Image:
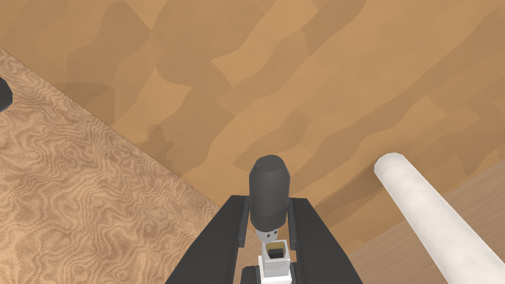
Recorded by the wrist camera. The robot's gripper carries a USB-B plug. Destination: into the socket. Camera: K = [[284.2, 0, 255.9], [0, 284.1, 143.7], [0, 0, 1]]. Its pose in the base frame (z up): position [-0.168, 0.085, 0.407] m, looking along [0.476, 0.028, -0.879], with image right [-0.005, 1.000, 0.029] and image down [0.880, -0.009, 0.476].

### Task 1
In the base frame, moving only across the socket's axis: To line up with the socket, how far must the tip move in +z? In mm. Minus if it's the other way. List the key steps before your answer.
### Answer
Move right ≈ 4.2 mm, along [0.02, 0.99, 0.13]
Move away from the camera ≈ -4.6 mm, along [-0.15, 0.13, -0.98]
z: 4.2 × 0.13 + -4.6 × -0.98 = 5.1 mm
Answer: 5.1
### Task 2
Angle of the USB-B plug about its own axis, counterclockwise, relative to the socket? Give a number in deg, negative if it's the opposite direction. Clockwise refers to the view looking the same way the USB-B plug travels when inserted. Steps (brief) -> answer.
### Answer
Across its tip, its midline runs from [259, 239] to [275, 232]
Matched to the socket, that would run from [258, 236] to [276, 234]
So it's rolled about 23° counterclockwise
Answer: 23
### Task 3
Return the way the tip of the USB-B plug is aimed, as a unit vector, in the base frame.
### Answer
[0.99, 0.01, -0.15]
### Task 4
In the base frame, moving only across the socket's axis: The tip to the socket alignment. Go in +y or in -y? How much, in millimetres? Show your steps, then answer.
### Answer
Move right ≈ 4.2 mm, along [0.02, 0.99, 0.13]
Move away from the camera ≈ -4.6 mm, along [-0.15, 0.13, -0.98]
y: 4.2 × 0.99 + -4.6 × 0.13 = 3.6 mm
Answer: +y, 3.6 mm
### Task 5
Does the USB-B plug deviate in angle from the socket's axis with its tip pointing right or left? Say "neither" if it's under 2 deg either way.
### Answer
neither
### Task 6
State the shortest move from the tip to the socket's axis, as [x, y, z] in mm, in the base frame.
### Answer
[0.8, 3.6, 5.0]
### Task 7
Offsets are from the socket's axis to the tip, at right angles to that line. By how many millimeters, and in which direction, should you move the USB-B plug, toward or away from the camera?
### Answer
4.6 mm toward the camera
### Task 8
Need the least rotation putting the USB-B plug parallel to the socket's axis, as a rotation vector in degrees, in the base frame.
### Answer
[0, 0, -1]
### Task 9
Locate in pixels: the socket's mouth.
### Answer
[276, 250]
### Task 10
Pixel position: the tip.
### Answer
[267, 235]
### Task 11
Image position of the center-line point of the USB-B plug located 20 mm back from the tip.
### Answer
[268, 205]
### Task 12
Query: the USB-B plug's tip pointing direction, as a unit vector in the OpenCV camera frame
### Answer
[0.00, 0.80, 0.60]
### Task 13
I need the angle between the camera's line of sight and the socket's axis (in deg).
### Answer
33 deg
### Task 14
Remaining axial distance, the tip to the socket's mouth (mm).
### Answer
3.3 mm
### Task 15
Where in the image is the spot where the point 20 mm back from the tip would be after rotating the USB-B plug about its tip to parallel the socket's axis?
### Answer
[269, 205]
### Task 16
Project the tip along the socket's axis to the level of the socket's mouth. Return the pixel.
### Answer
[267, 240]
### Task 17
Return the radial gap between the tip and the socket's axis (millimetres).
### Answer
6.2 mm
